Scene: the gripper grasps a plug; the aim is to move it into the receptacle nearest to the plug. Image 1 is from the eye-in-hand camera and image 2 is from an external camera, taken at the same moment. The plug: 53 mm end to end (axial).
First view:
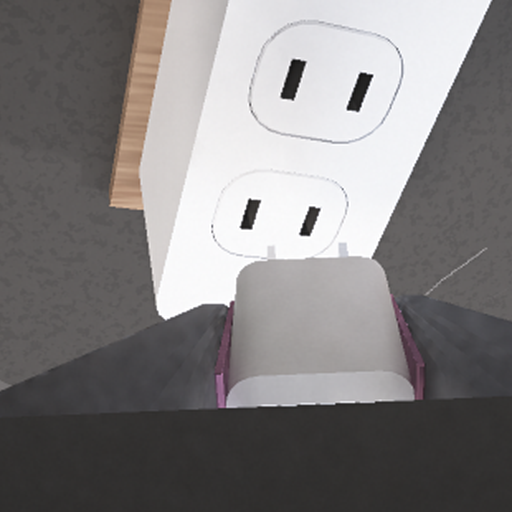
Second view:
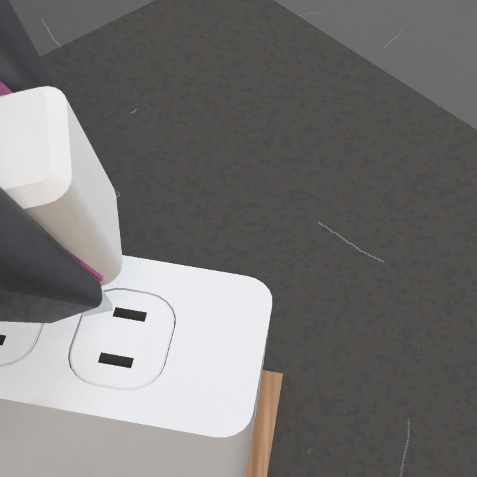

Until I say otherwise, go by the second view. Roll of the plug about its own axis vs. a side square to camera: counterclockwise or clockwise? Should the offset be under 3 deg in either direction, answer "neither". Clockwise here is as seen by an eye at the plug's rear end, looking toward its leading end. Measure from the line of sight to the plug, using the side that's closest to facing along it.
clockwise
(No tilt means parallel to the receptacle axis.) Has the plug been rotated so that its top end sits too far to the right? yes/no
no
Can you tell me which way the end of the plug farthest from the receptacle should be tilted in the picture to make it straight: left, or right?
Right
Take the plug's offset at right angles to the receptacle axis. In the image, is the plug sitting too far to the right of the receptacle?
No
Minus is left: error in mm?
-4.8 mm
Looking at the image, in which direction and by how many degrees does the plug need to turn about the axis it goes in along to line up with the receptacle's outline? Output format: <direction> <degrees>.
clockwise 18
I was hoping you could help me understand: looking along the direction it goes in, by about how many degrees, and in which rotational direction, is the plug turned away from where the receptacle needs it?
18° counterclockwise
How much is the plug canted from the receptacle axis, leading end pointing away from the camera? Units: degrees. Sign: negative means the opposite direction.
10
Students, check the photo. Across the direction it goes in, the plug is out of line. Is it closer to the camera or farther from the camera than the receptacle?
Farther
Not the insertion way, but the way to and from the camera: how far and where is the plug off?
1.5 mm too far from the camera
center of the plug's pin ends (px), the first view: (307, 258)
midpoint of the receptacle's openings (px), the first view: (280, 218)
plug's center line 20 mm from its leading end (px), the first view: (311, 316)
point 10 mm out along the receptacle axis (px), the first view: (290, 250)
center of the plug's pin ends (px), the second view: (96, 284)
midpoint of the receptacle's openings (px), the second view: (123, 336)
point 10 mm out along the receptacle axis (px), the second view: (121, 310)
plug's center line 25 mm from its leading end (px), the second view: (57, 226)
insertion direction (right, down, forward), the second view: [-0.06, 0.65, 0.76]
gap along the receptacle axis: 18.2 mm
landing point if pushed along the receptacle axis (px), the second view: (101, 333)
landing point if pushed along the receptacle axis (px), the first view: (287, 197)
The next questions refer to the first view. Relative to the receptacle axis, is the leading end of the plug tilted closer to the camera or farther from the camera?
farther
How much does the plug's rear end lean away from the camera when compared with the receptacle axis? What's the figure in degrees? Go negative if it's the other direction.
-16
